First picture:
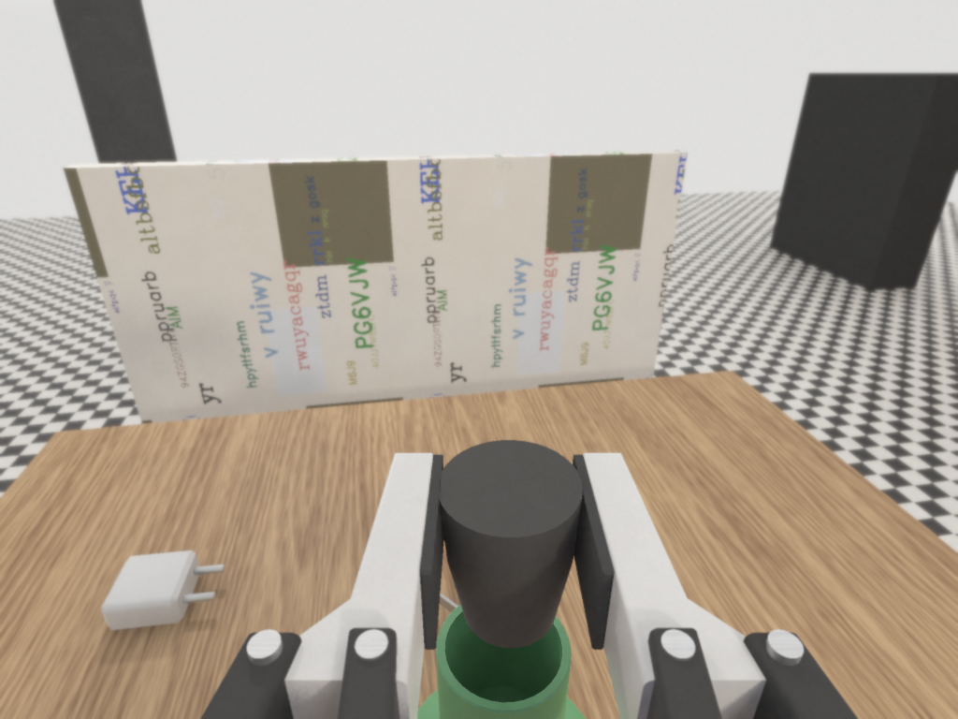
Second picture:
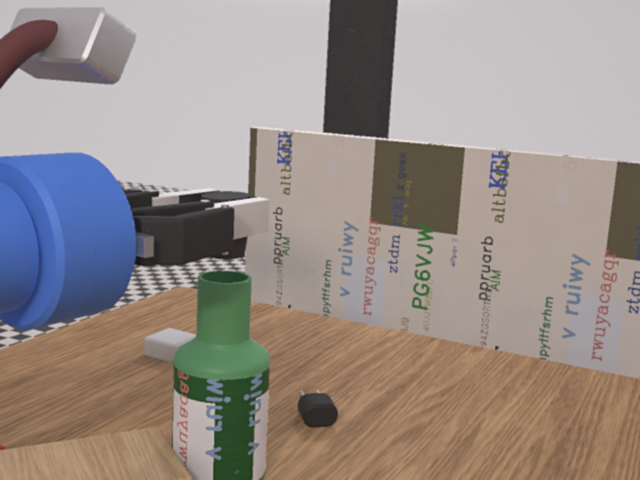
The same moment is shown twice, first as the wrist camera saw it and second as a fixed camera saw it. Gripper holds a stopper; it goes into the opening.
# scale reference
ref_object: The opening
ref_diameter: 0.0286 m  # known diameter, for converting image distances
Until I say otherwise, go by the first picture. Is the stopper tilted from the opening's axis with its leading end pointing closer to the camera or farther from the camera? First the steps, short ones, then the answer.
Leading end at [509, 605]
30 mm back along its center line: [509, 509]
If it were straight, that would be at [512, 505]
The difference has a component of 3.8 px closer to the camera
At about 3.21 px/mm, that's 3.8 / 3.21 = 1.2 mm
Its top leans asin(1.2 / 30) = 2° that way, so its leading end points farther from the camera
So: Farther

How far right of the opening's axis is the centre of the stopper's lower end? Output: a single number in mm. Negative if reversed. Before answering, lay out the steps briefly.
Leading end at [509, 605], opening at [503, 645]
Gap along the axis ≈ 13.7 mm
Pushed straight in, it lands at [508, 644]
Its miss has a component of 4.7 px right
Scale that way ≈ 4.1 px/mm
Offset = 4.7 / 4.1 = 1.1 mm
So: 1.1
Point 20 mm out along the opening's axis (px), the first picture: [505, 586]
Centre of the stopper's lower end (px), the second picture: [227, 255]
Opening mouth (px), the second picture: [224, 276]
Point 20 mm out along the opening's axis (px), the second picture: [225, 244]
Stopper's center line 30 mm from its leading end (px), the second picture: [226, 206]
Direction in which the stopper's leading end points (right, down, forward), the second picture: [-0.01, 0.98, 0.22]
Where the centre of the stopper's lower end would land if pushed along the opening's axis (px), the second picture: [226, 277]
